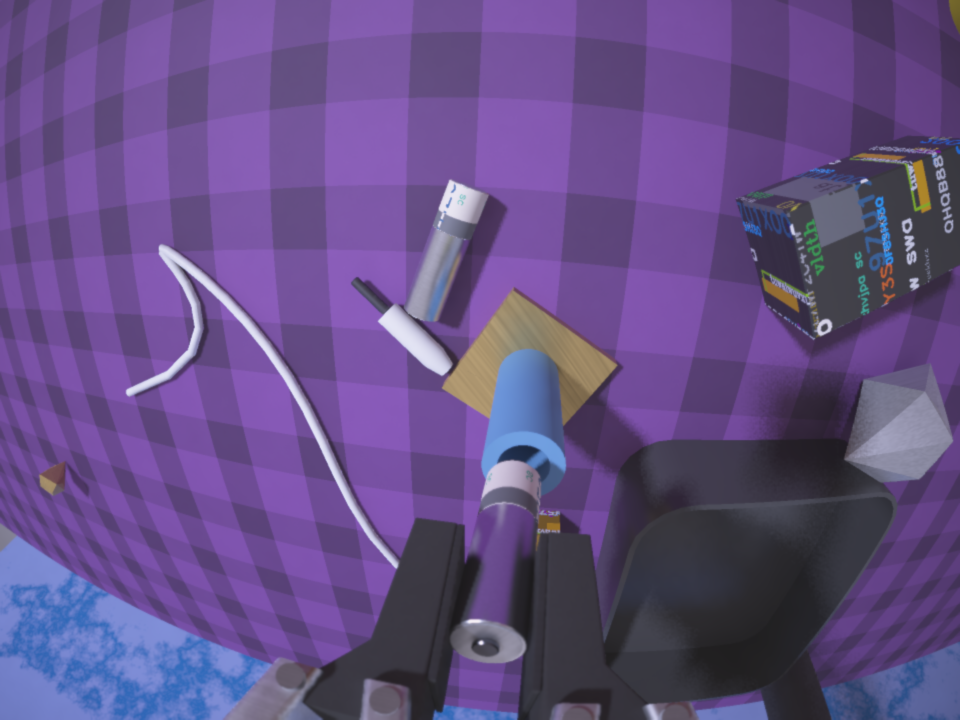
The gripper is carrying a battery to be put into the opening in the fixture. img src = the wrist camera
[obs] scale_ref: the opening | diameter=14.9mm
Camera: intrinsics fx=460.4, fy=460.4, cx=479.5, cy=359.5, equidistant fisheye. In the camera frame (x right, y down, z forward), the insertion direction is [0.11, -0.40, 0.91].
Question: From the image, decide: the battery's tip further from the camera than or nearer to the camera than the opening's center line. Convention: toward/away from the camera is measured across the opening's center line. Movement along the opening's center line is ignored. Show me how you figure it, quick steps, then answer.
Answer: Tip at (513, 482), opening at (523, 466)
Gap along the axis ≈ 9.1 mm
Pushed straight in, it lands at (515, 461)
Its miss has a component of 4.5 px nearer to the camera
Scale that way ≈ 2.88 px/mm
Offset = 4.5 / 2.88 = 1.6 mm
Answer: Nearer

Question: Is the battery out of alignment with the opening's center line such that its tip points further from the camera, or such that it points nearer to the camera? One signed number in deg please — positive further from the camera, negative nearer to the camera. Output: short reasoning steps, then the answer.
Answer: If it were straight, the battery would be seen about 39° from end-on
It's seen about 37° from end-on
Its back end leans 39 - 37 = 2° nearer to the camera, so its tip points further from the camera
Answer: +2
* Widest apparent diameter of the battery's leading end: 55 px
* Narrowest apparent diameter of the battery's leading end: 43 px
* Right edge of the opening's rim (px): (550, 468)
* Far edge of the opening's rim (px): (521, 487)
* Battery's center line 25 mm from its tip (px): (502, 550)
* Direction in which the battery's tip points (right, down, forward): [0.15, -0.37, 0.92]
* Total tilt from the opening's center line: 3°
